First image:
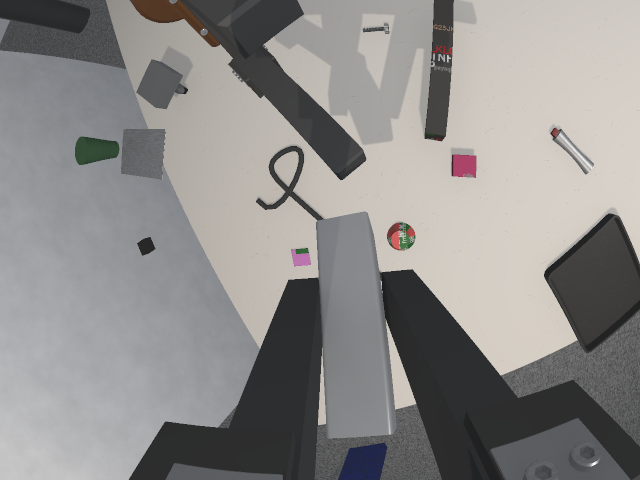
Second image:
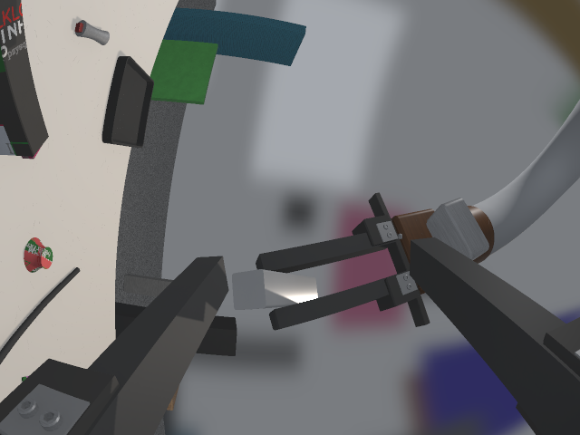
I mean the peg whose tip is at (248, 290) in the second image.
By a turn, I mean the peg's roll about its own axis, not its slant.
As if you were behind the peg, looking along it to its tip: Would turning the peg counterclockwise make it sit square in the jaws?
No

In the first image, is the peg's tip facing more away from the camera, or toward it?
Away

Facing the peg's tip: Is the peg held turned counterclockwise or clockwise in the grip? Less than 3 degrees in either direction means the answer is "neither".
Clockwise

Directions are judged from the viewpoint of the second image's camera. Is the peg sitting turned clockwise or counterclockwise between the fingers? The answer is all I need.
Clockwise
